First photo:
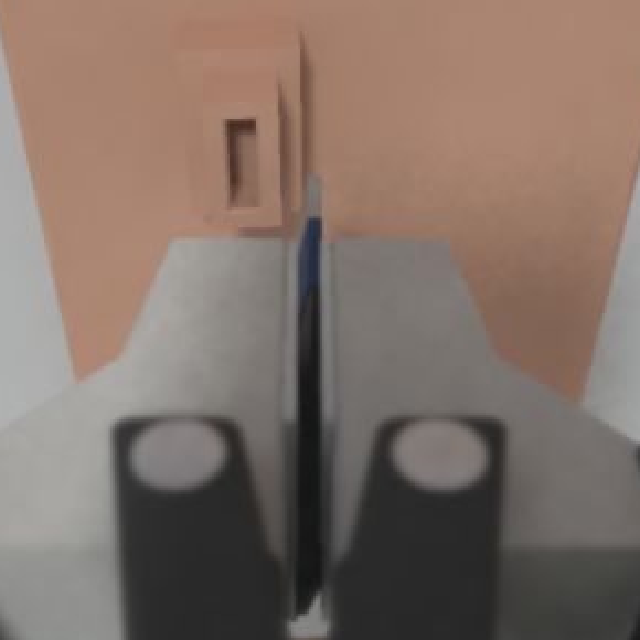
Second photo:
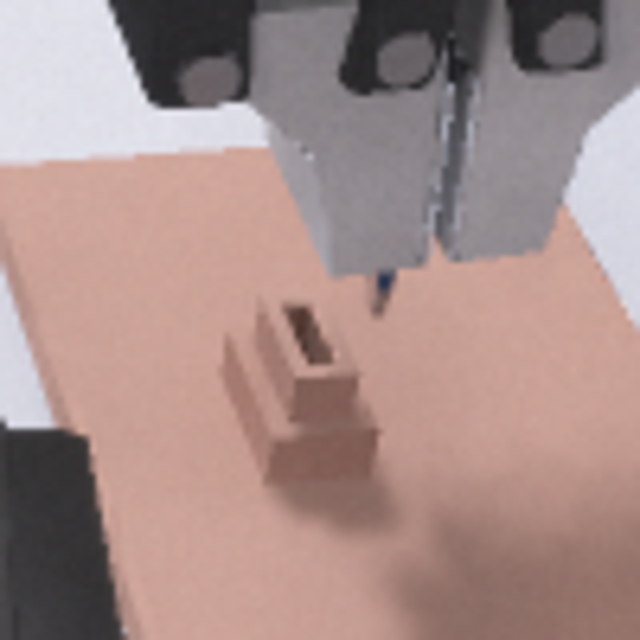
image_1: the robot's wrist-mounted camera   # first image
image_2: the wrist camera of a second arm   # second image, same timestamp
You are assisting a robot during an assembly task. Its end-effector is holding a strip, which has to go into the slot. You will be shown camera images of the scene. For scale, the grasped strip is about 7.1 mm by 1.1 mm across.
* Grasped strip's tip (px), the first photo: (307,204)
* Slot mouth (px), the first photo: (243,167)
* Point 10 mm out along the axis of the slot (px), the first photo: (245,239)
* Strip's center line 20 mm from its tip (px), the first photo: (308,431)
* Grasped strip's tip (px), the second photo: (372,285)
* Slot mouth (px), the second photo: (309,334)
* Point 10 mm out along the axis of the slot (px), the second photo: (325,241)
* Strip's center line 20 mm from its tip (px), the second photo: (418,140)
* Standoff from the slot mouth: 5 mm
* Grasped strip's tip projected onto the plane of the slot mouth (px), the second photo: (364,332)
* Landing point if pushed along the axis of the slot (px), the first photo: (304,168)

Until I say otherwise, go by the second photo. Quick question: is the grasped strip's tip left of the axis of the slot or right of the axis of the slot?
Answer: Right

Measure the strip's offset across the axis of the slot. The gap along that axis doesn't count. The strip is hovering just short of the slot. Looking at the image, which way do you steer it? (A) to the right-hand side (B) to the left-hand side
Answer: B

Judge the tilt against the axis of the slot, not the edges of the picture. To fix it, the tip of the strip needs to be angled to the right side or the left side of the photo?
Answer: It needs to be angled to the right side.

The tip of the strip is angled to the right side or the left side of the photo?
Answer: It is angled to the left side.

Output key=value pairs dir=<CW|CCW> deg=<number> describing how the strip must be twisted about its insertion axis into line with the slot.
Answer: dir=CCW deg=8

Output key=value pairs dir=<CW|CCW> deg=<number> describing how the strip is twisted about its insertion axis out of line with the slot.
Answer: dir=CW deg=8

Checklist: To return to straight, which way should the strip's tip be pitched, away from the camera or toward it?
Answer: The tip should be pitched 18° toward the camera.

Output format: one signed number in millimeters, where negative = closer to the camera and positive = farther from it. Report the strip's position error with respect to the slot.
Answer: 2

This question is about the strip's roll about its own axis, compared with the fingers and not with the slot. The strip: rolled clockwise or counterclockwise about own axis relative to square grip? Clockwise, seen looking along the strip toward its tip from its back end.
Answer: Clockwise
